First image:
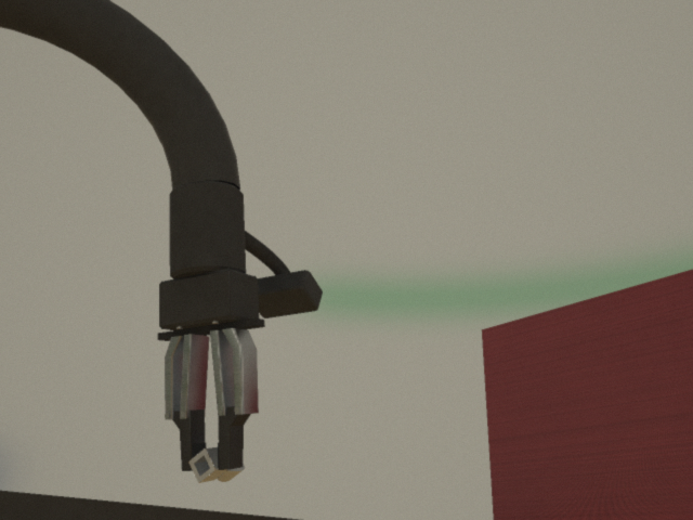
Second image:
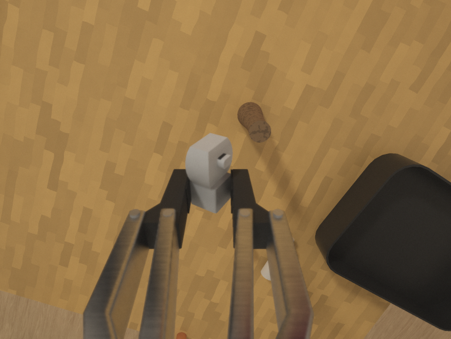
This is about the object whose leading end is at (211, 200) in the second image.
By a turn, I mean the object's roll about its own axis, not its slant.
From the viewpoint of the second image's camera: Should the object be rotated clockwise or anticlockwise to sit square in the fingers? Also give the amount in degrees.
anticlockwise, 30.4 deg
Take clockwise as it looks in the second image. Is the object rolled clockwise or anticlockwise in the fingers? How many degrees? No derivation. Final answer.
clockwise, 30.4 deg
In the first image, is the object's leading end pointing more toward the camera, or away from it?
toward
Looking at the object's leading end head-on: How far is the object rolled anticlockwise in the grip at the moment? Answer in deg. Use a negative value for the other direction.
+30.4
